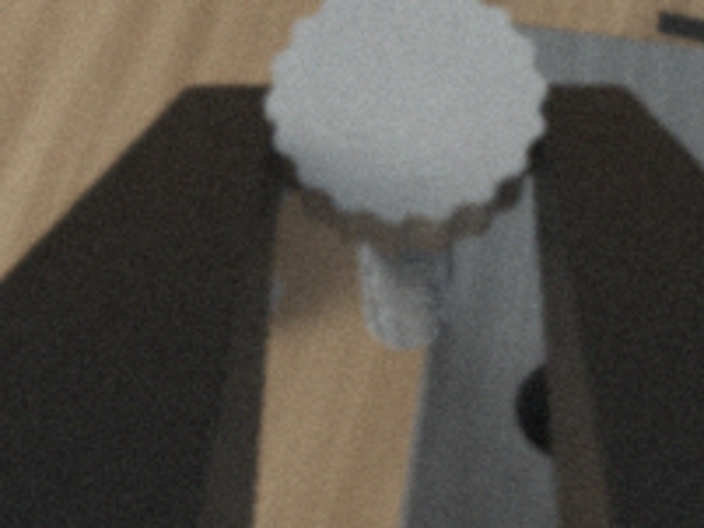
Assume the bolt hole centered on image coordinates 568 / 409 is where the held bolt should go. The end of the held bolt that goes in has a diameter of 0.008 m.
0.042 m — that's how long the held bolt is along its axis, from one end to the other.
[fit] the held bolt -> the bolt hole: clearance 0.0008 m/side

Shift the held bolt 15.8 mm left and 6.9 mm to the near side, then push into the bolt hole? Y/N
No. That move goes the wrong way. Shift the held bolt 15.8 mm right and 6.9 mm to the near side. Then guide it straight in.
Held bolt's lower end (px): [406, 311]
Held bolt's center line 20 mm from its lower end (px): [406, 223]
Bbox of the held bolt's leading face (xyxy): [364, 272, 447, 350]
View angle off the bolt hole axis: 17.9°
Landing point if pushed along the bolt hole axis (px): [406, 311]
